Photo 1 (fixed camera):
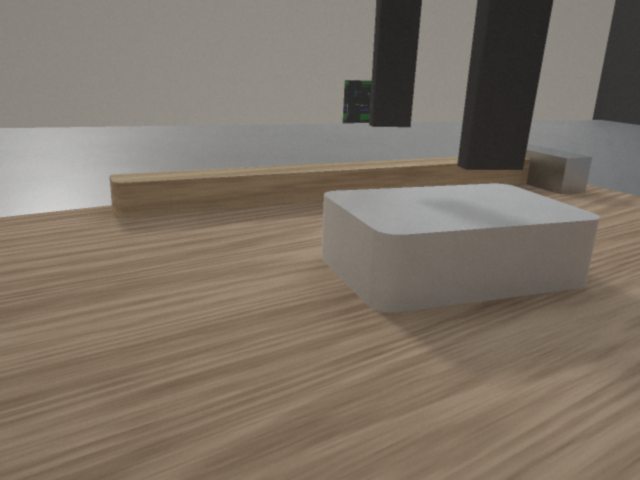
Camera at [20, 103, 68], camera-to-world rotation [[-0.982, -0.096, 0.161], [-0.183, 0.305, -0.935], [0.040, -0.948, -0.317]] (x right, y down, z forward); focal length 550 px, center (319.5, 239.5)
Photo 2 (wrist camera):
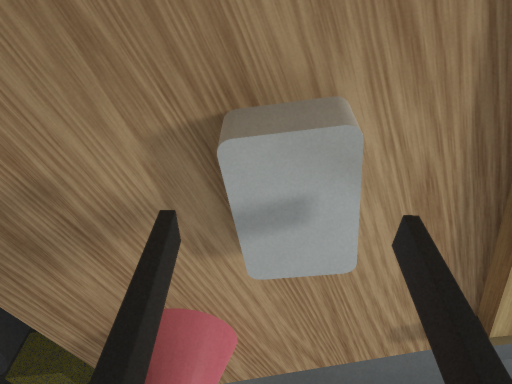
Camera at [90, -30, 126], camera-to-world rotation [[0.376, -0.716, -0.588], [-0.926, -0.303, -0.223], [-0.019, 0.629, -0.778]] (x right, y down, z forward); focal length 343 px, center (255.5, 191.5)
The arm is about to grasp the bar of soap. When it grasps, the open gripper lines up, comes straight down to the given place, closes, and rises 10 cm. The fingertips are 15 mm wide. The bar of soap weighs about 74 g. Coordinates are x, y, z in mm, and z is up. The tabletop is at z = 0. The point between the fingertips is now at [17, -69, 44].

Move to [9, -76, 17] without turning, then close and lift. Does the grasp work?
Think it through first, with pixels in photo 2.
Open fingertips: [204, 198] and [381, 202]
Their height above the table: 17 mm
Way in: clear.
The fingers overlap it by 6 mm from their tips.
Width at the pads: 53 mm
Once gripped, the pads press on it about 10° from head-on.
Weight: about 74 g
Center of mass: [293, 198], 4 mm horizontally from the middle of where it's gripped
The pads can hold that.
Answer: Yes

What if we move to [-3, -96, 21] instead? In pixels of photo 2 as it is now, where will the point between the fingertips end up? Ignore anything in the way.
[321, 237]

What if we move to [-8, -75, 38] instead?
[274, 263]

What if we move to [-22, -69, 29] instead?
[247, 261]

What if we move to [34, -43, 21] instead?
[237, 126]

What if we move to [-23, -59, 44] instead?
[222, 288]

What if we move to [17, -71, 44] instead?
[294, 230]
